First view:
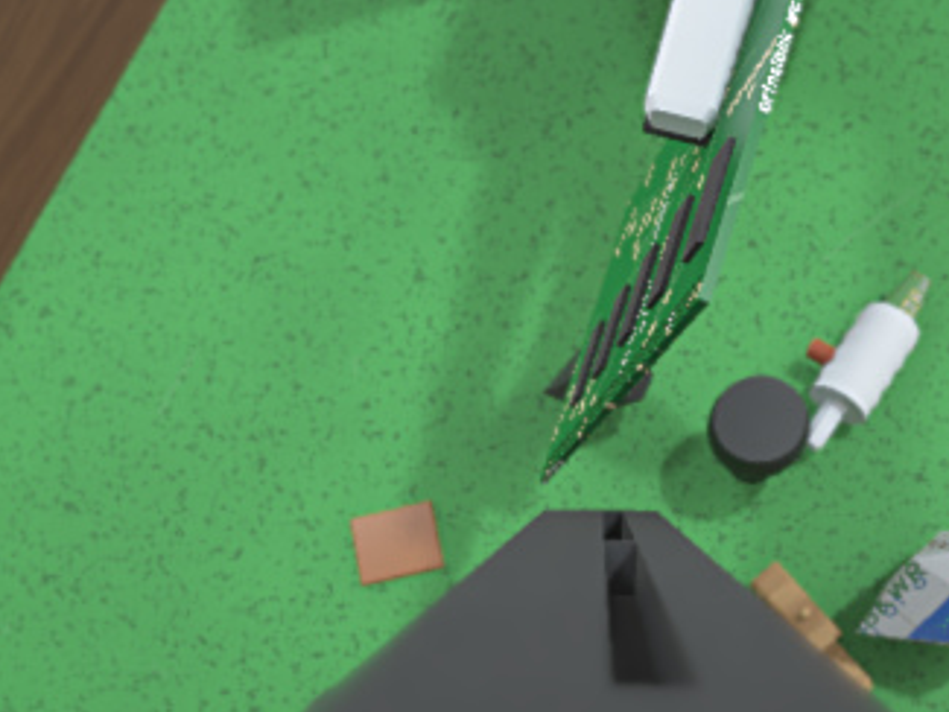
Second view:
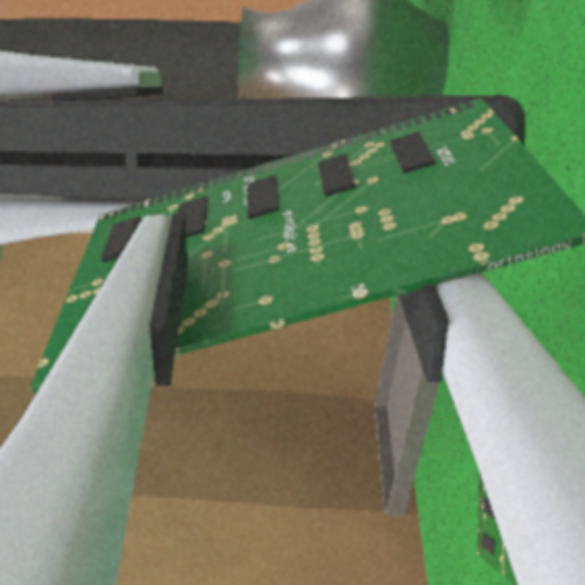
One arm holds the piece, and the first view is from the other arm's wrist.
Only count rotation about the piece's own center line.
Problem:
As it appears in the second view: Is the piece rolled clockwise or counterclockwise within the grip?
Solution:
Counterclockwise

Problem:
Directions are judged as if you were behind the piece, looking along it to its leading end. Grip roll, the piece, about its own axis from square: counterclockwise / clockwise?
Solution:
Counterclockwise

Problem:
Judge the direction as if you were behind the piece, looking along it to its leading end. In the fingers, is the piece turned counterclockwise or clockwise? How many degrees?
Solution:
17° counterclockwise

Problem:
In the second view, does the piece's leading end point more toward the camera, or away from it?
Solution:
Away
